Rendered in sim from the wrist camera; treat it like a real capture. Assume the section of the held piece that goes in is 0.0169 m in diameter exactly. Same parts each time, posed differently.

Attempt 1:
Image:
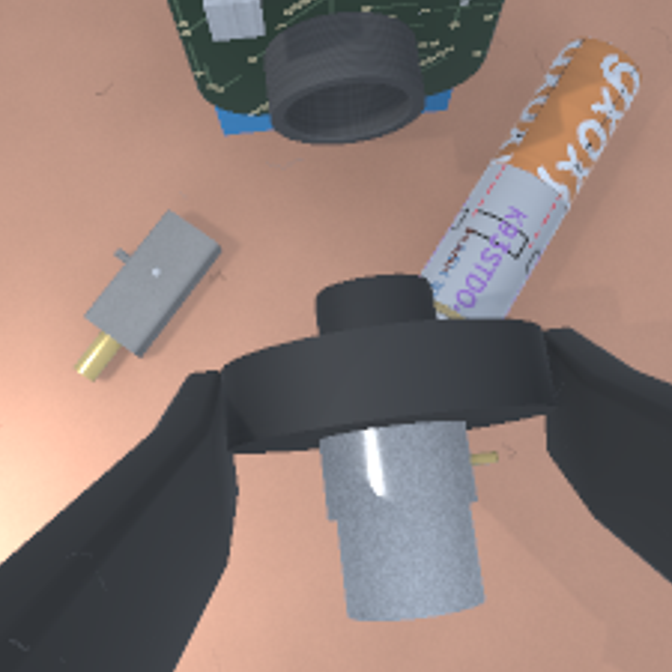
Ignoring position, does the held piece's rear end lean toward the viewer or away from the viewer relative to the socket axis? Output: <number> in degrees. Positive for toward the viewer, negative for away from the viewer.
0
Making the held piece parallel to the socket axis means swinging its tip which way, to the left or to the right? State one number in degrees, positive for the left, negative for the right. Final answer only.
0
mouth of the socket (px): (348, 113)
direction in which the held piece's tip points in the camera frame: [-0.12, -0.95, 0.30]

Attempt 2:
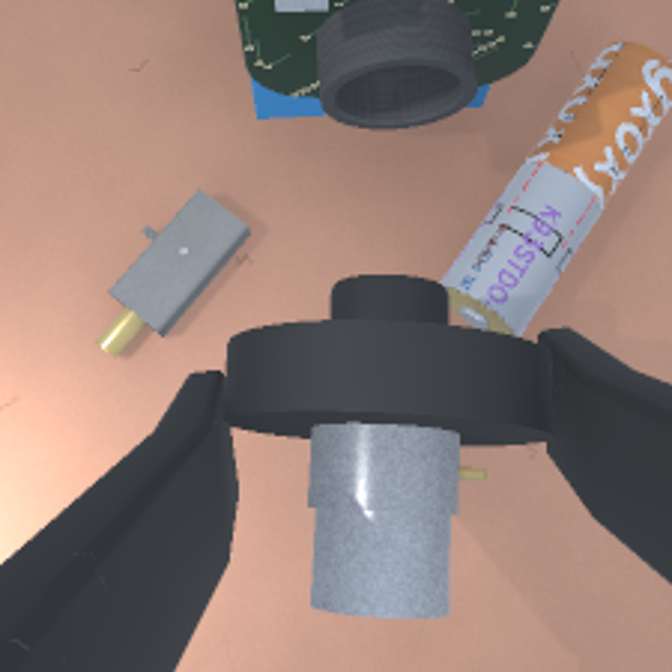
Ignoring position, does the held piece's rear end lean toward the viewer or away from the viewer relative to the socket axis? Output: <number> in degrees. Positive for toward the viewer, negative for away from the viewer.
1
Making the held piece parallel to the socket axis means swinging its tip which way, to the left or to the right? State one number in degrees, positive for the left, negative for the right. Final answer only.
7
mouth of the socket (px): (398, 97)
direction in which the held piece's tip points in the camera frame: [0.05, -0.95, 0.32]

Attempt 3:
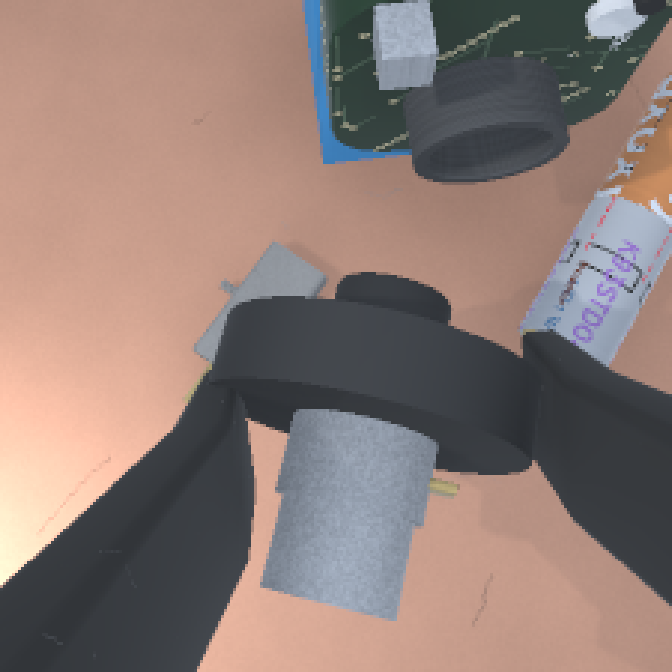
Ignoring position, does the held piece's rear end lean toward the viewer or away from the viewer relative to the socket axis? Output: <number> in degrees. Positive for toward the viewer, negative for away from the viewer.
9
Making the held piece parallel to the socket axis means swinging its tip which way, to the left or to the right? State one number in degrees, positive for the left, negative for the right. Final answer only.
19
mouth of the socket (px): (490, 155)
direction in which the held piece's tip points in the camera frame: [0.23, -0.89, 0.38]

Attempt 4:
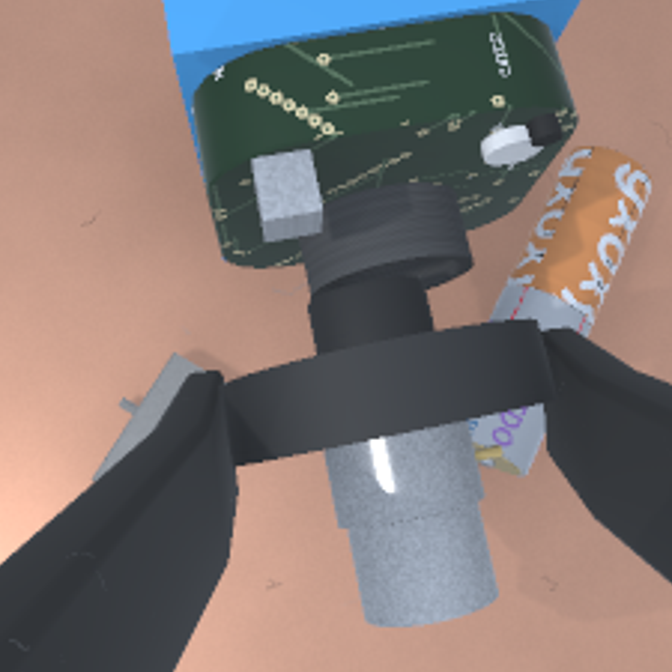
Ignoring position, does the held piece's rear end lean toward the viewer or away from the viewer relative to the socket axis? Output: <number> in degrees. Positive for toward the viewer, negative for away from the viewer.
-4
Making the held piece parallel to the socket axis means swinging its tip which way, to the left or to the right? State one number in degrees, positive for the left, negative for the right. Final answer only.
1
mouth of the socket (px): (392, 282)
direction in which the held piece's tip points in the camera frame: [-0.20, -0.95, 0.23]

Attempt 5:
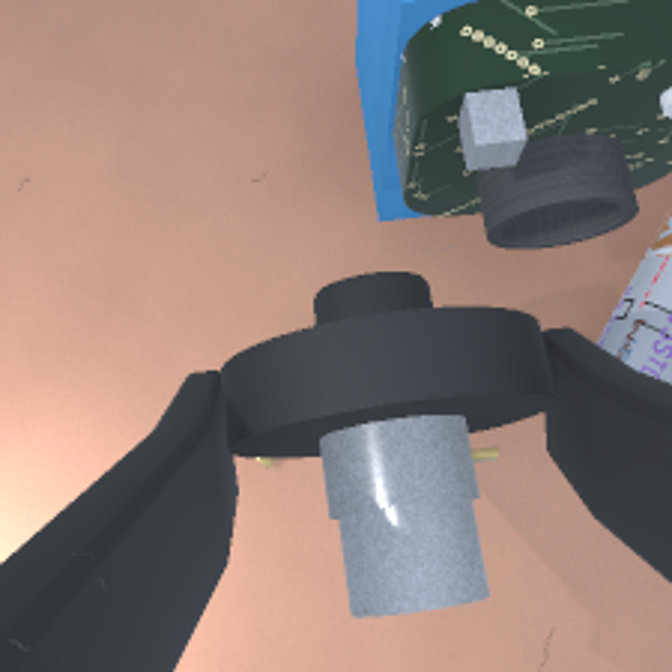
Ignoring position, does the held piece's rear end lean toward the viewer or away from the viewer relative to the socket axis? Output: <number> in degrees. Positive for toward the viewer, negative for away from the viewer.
1
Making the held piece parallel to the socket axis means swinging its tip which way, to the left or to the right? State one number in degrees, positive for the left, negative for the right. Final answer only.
-1
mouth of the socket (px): (561, 225)
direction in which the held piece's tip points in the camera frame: [-0.14, -0.92, 0.36]

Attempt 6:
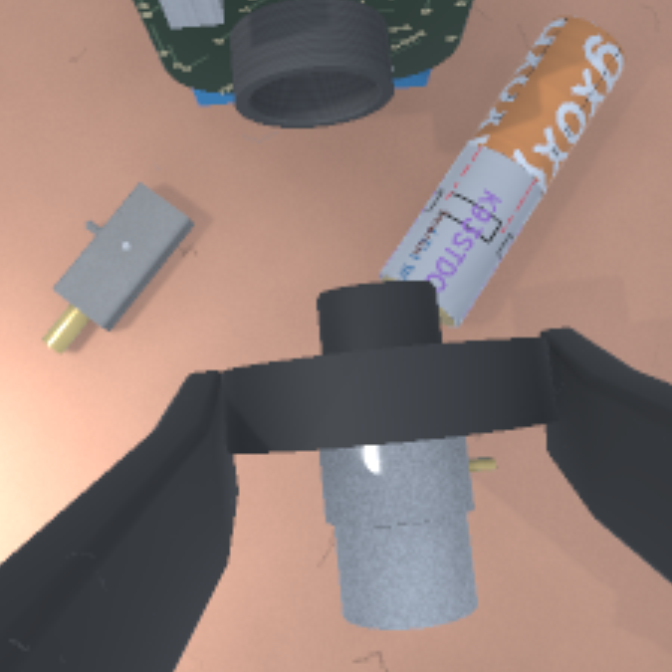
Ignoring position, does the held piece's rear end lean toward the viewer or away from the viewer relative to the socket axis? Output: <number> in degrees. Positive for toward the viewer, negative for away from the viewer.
-3
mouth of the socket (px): (314, 99)
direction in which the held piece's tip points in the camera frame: [-0.10, -0.98, 0.20]

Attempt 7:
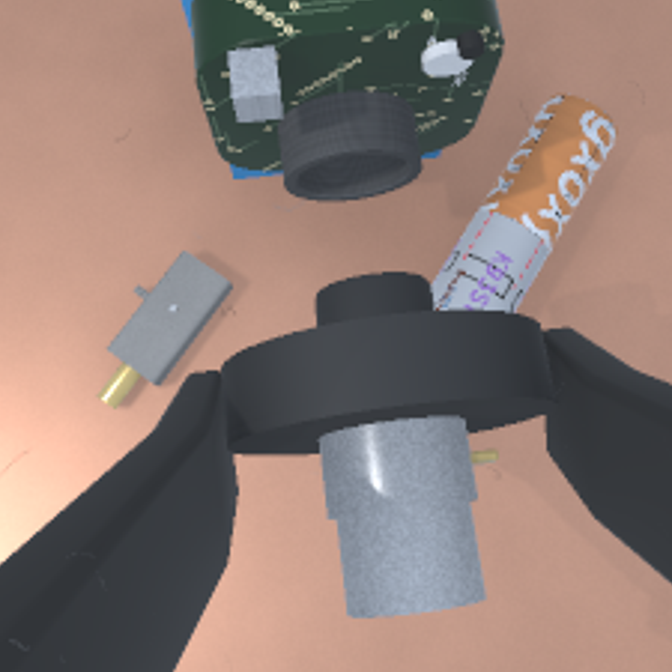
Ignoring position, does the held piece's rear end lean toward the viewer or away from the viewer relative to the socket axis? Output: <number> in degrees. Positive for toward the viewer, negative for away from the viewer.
3
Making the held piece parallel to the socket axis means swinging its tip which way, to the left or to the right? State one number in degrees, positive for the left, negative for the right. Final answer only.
0
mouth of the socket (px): (353, 177)
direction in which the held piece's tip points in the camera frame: [-0.12, -0.93, 0.35]

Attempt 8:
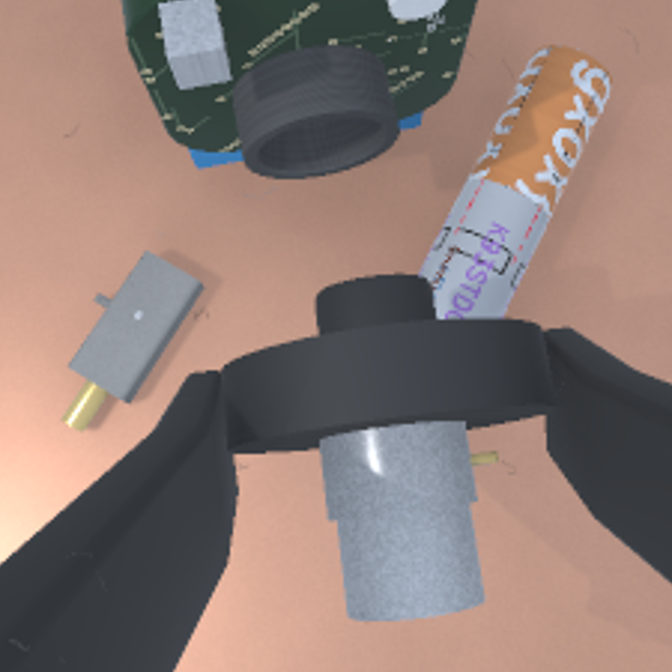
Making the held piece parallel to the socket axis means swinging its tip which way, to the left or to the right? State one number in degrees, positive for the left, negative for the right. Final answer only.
5
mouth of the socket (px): (322, 147)
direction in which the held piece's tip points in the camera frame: [-0.12, -0.95, 0.30]
